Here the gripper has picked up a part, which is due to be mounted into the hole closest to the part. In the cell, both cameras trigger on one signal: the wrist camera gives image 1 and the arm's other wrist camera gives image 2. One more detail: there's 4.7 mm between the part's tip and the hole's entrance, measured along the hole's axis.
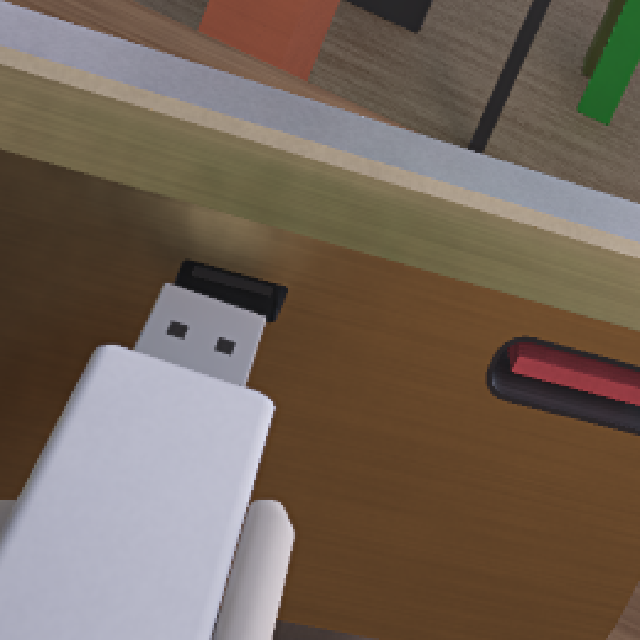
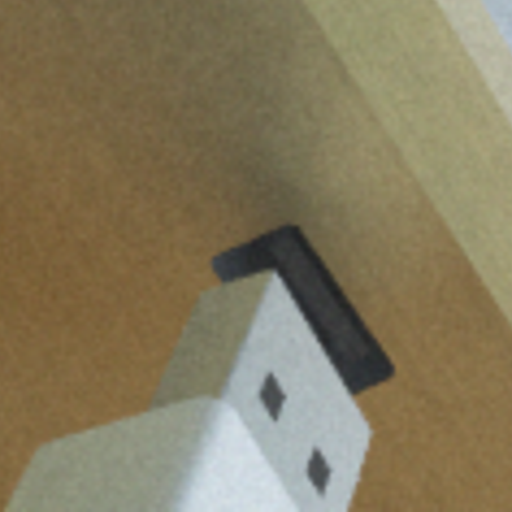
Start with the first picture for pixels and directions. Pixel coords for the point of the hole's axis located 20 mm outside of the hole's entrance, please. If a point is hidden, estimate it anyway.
(201, 421)
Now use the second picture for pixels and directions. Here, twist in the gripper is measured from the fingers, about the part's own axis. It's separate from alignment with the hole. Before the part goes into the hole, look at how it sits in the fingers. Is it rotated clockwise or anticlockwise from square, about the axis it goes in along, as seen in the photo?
It's rotated clockwise from square.
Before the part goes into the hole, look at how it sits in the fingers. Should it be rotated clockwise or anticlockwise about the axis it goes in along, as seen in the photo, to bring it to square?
It should be rotated anticlockwise.
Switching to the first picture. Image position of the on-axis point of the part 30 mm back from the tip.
(103, 585)
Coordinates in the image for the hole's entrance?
(229, 291)
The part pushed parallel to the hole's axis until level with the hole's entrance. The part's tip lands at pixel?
(216, 286)
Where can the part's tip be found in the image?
(210, 312)
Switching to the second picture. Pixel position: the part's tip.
(288, 361)
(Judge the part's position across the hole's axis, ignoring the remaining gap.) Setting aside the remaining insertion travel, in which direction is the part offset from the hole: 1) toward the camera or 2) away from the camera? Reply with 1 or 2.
1
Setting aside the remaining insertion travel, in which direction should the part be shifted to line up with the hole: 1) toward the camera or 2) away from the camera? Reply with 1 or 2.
2
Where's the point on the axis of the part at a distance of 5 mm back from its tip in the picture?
(259, 435)
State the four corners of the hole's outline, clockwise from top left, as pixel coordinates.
(205, 259), (294, 220), (400, 374), (315, 412)
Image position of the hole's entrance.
(305, 318)
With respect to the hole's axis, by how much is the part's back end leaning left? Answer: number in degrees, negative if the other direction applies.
11
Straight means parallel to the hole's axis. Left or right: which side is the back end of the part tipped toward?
Left
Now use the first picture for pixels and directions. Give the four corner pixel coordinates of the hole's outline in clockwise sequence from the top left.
(183, 258), (290, 287), (274, 324), (168, 296)
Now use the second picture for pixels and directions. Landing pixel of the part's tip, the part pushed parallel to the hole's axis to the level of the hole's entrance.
(295, 296)
